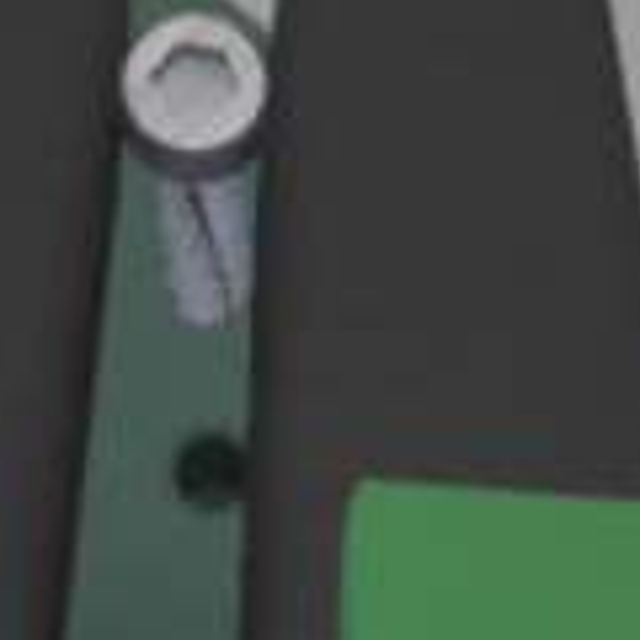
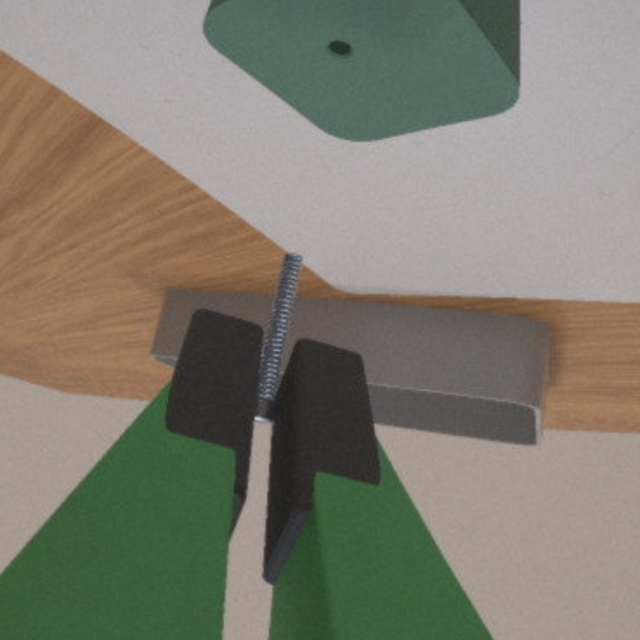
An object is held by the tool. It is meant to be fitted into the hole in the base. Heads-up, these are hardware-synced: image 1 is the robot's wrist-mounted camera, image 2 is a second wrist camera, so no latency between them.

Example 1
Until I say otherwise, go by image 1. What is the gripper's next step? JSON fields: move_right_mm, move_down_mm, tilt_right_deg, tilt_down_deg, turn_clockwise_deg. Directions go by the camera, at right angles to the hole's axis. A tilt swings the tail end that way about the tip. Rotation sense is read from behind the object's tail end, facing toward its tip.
{"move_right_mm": -0.4, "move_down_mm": -0.2, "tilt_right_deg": 0, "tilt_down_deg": 0, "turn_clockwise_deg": 0}
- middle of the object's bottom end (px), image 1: (207,286)
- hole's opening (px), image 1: (212,470)
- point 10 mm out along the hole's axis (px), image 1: (209,431)
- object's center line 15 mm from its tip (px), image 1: (199,170)
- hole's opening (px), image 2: (339,50)
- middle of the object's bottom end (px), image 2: (293,256)
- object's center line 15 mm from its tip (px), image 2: (271,357)
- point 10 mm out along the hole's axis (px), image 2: (329,96)
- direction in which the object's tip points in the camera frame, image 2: [0.21, -0.96, 0.18]
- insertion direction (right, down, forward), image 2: [0.21, -0.96, 0.18]
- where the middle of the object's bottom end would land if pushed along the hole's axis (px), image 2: (337,48)
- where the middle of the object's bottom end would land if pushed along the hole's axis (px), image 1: (219,475)
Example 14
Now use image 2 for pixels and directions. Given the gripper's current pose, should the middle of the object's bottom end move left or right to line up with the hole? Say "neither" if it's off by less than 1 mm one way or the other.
neither
